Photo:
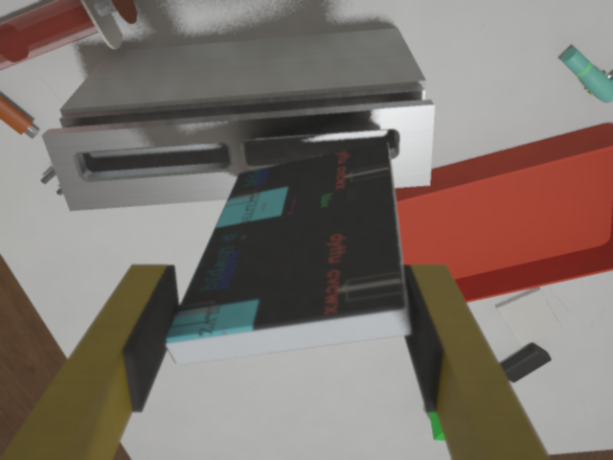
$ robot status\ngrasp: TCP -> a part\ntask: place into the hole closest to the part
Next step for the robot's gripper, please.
Swing the part's back end 6° right, pivoting on its tip. Turn it 11° clockwise, as seen from its back end. Move the part 3.5 mm right and 2.9 mm towards the camera. Then slide it straight in.
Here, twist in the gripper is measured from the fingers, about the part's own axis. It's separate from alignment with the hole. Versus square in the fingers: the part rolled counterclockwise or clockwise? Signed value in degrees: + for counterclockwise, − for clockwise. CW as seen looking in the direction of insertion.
15
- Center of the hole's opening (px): (320,149)
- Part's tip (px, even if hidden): (313,167)
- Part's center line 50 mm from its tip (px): (301,232)
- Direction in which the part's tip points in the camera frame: [0.09, -0.53, 0.84]
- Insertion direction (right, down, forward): [-0.01, -0.54, 0.84]
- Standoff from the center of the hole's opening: 11.3 mm
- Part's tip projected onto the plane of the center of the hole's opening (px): (312,156)
